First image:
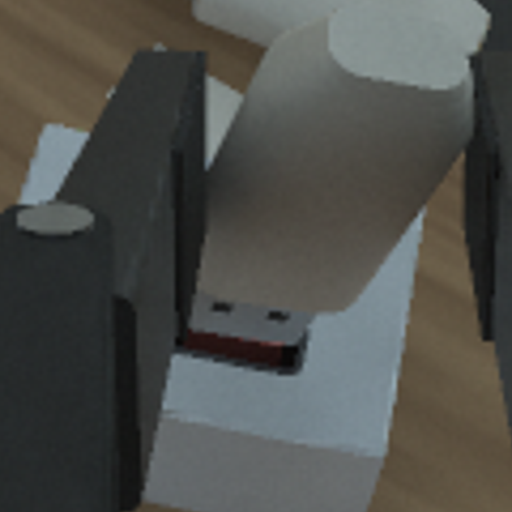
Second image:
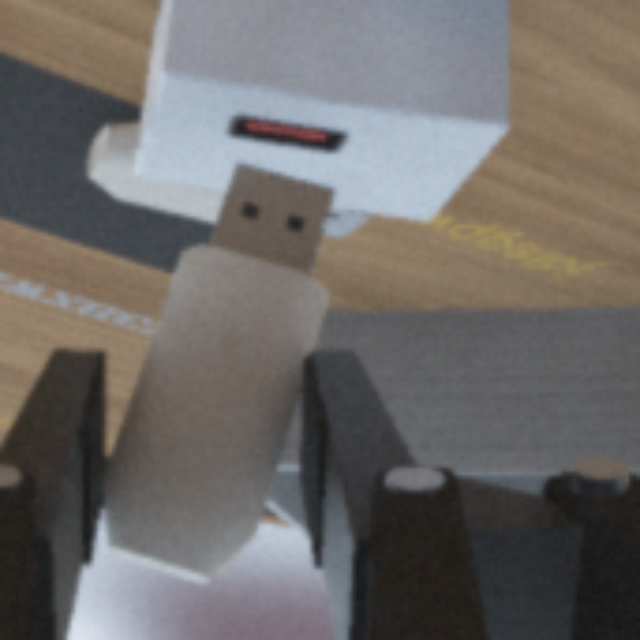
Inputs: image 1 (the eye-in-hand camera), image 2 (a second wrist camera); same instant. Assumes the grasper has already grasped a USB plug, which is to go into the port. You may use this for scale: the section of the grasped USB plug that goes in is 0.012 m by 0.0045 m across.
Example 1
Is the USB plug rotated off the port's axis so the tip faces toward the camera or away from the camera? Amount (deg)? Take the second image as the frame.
2 deg away

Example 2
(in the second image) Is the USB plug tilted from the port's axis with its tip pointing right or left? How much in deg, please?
11 deg right

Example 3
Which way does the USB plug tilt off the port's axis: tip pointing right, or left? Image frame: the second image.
right

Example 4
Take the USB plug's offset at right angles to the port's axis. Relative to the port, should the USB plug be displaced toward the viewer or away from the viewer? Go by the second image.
Away from the viewer

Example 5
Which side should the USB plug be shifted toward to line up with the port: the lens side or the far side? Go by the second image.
the far side

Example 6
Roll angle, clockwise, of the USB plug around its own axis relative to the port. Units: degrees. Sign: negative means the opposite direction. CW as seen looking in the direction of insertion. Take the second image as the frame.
-9

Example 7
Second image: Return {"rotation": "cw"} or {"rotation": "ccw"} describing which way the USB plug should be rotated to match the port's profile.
{"rotation": "cw"}
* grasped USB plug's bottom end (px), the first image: [235, 316]
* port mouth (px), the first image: [234, 335]
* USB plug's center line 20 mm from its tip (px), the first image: [295, 218]
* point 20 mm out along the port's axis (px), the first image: [249, 231]
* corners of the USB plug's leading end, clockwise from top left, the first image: [174, 285], [297, 306], [296, 347], [171, 327]
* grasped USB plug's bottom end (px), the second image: [285, 182]
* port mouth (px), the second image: [287, 134]
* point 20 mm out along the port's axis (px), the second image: [271, 292]
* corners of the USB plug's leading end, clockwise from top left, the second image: [236, 159], [337, 187], [333, 203], [235, 176]
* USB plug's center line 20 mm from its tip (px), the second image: [235, 338]
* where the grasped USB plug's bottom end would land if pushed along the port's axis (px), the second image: [290, 128]
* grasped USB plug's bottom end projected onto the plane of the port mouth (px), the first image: [230, 350]
